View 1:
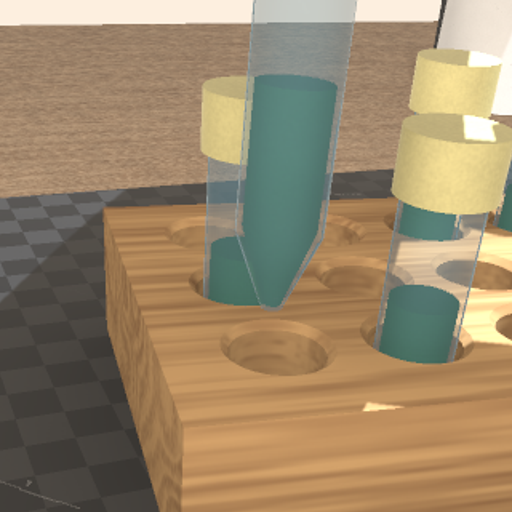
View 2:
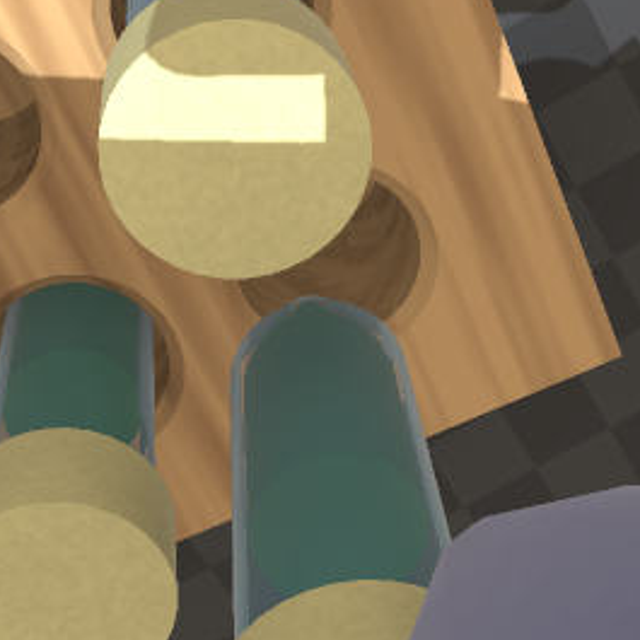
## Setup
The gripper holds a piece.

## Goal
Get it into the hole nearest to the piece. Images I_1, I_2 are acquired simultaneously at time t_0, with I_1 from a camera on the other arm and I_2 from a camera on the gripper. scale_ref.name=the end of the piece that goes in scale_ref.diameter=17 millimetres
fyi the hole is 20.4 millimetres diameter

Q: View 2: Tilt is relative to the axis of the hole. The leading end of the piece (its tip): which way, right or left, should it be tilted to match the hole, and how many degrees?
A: Left, 2°
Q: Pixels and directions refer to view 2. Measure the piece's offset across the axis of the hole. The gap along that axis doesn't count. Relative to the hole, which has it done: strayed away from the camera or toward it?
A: away
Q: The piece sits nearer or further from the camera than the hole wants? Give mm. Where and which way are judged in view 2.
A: Further, 1.7 mm.
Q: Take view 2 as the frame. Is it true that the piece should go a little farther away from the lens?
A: No
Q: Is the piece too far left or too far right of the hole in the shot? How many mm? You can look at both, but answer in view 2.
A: Left, 3.3 mm
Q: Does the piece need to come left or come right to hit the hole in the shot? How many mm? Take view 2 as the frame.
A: Right, 3.3 mm
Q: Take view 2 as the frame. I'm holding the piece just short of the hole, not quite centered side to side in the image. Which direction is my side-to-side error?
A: Leftward.
